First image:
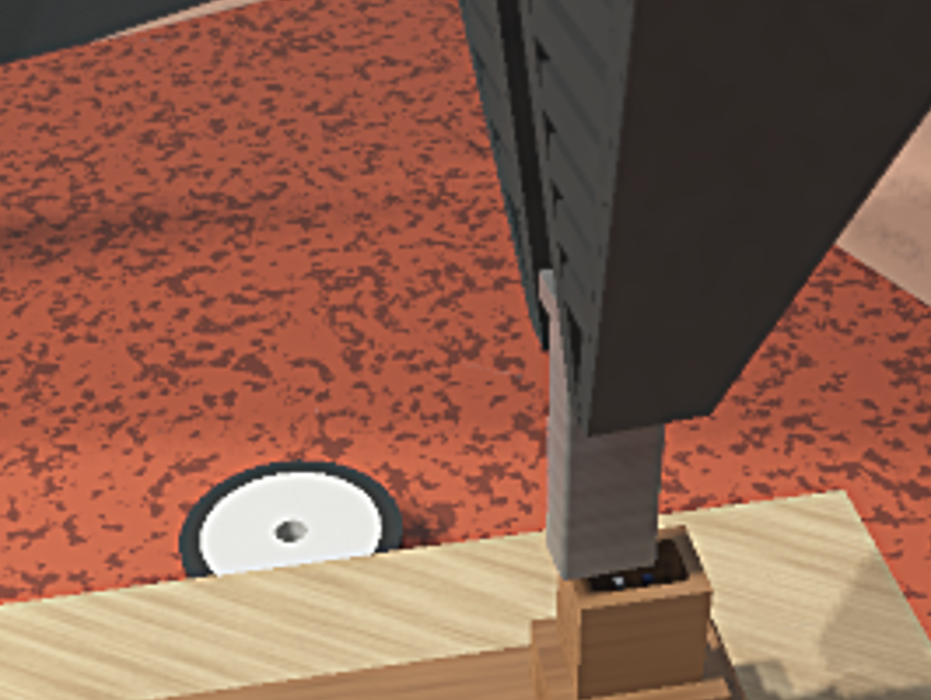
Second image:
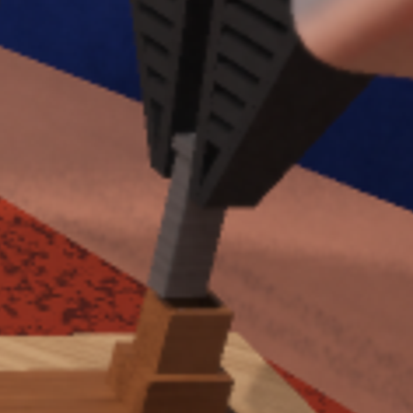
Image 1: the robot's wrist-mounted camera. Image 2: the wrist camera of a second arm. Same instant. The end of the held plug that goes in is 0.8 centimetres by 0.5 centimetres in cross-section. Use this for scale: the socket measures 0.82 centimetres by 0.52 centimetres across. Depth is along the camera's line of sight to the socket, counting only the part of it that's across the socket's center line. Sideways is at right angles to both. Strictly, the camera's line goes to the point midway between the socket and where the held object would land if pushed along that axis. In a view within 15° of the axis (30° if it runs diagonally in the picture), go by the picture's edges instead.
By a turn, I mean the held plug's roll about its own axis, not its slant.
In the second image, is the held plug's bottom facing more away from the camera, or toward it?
Away
